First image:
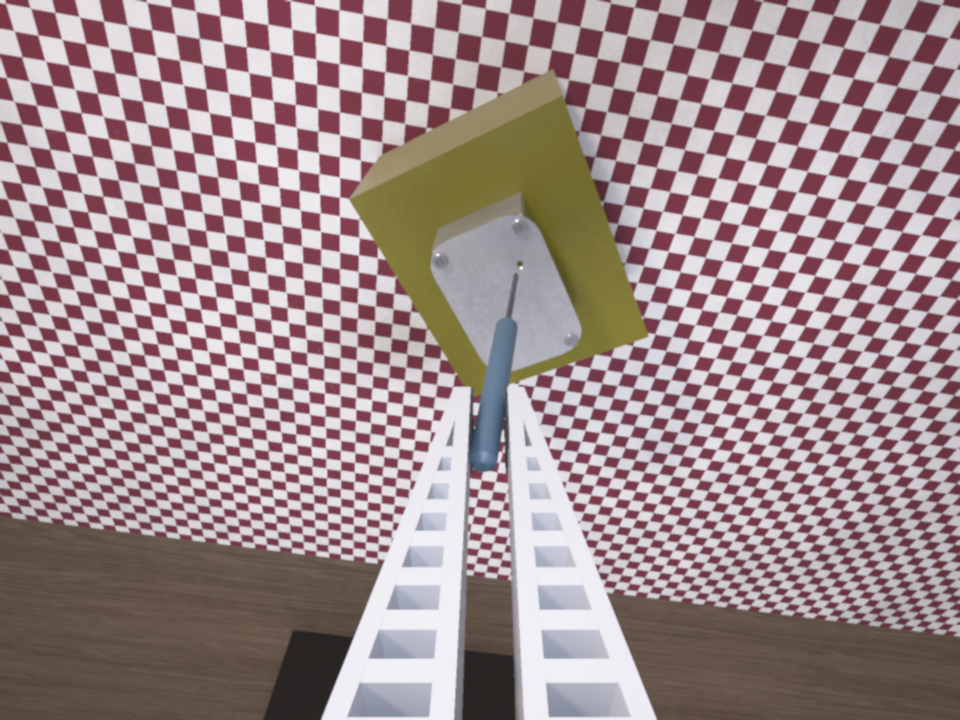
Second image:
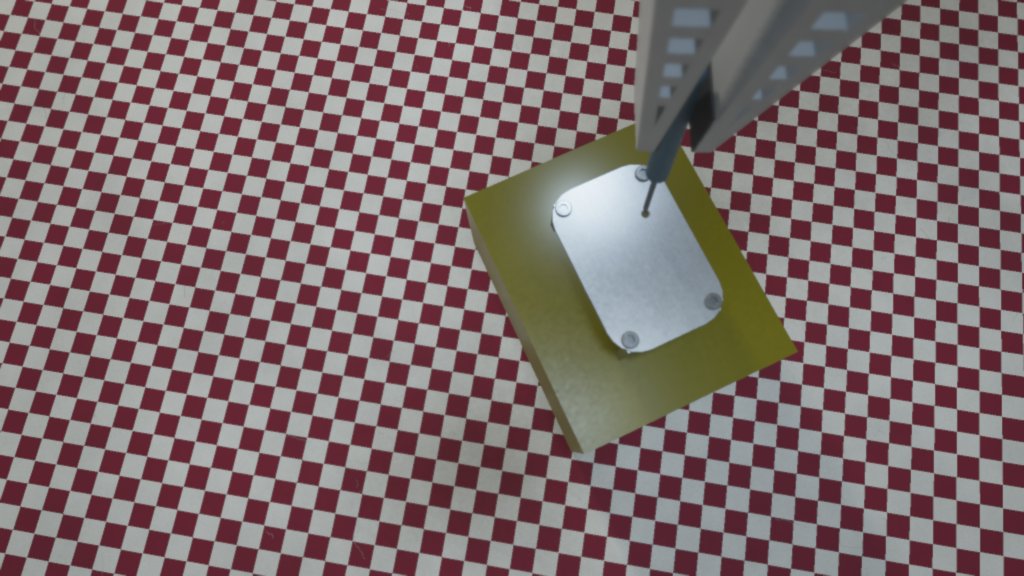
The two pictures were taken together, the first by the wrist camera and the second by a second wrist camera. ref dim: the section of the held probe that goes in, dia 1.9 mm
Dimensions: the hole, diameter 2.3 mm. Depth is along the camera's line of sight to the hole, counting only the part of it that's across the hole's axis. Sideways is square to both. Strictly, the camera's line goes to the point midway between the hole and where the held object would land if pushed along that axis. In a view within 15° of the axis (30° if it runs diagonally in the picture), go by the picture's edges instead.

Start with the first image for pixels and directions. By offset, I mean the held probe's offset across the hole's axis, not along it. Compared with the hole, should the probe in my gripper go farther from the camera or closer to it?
It should go closer to the camera.

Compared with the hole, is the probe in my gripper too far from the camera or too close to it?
It's too far from the camera.

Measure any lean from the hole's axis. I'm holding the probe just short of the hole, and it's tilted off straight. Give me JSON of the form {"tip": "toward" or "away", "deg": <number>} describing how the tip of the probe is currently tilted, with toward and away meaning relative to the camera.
{"tip": "toward", "deg": 2}

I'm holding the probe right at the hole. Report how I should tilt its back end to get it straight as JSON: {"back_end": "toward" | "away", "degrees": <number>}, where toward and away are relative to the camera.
{"back_end": "toward", "degrees": 2}

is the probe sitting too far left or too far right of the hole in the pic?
too far left

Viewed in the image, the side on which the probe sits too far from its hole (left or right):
Left

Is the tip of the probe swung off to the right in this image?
Yes.

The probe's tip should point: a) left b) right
a
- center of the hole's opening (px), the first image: (519, 264)
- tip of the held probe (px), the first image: (516, 272)
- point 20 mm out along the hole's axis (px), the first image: (520, 291)
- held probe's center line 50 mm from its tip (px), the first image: (501, 357)
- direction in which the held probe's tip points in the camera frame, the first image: [0.12, -0.61, 0.79]
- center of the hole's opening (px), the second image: (645, 213)
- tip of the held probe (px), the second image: (644, 210)
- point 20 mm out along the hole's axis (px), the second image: (657, 191)
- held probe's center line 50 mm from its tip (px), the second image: (664, 150)
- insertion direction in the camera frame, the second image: [0.01, 0.23, 0.97]
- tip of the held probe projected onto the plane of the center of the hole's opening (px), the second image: (642, 215)
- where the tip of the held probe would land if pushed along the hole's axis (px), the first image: (516, 266)

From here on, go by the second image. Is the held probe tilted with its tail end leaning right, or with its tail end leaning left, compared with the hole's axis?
left
